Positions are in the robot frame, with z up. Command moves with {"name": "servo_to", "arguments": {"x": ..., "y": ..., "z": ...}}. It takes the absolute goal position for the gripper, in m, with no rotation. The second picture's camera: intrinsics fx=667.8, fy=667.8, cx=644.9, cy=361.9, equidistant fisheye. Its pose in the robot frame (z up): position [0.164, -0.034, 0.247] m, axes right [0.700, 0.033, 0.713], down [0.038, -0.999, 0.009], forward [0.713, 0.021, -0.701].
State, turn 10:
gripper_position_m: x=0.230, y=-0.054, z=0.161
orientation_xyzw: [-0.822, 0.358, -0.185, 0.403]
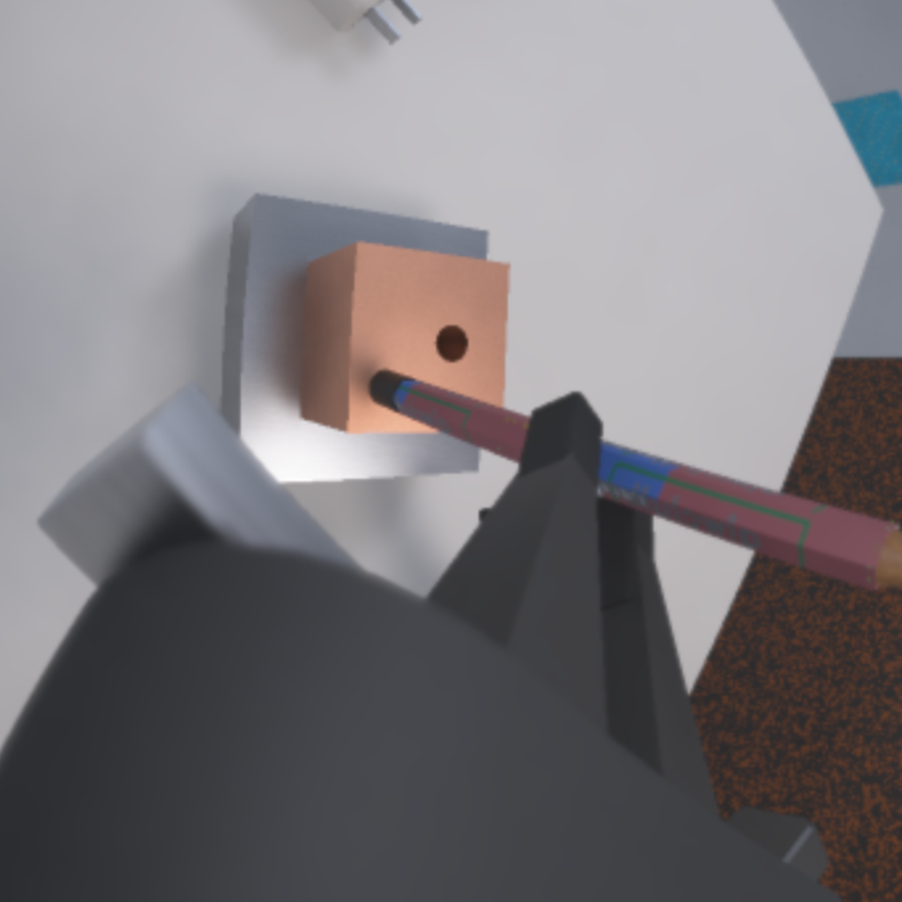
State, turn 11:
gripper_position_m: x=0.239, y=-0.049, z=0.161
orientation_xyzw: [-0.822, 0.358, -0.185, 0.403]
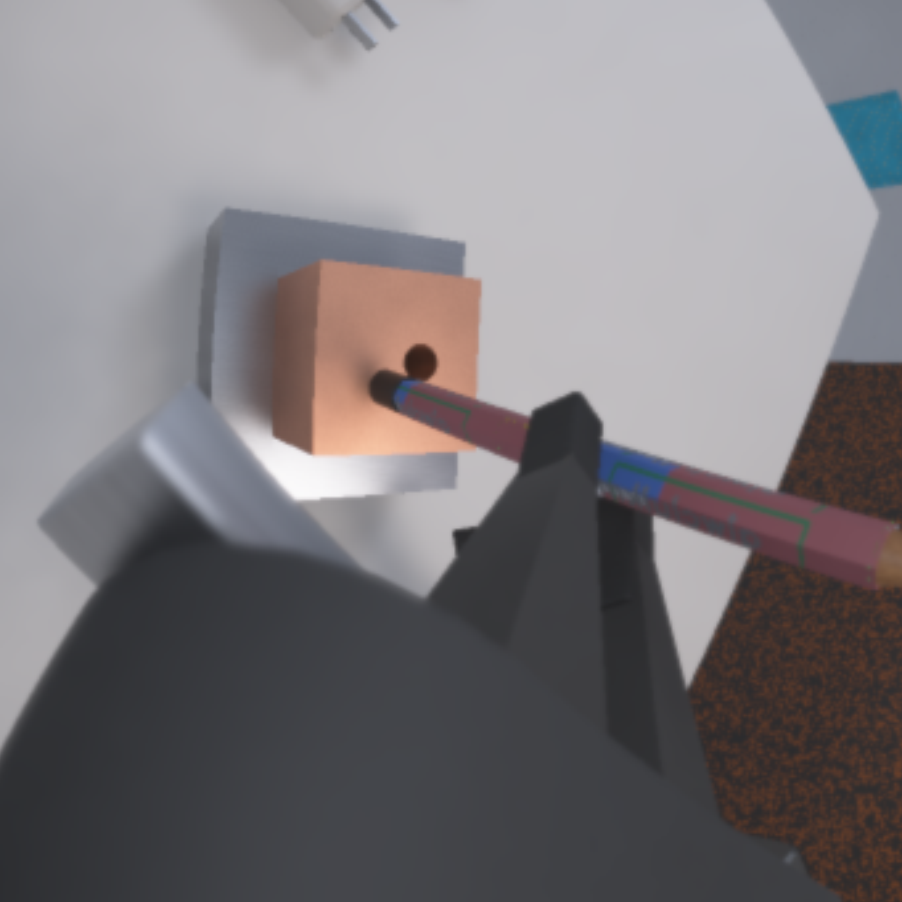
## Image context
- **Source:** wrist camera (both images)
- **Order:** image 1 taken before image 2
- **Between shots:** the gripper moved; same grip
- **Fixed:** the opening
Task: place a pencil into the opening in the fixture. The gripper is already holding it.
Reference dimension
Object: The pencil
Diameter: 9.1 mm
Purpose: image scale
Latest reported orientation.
[-0.822, 0.358, -0.185, 0.403]
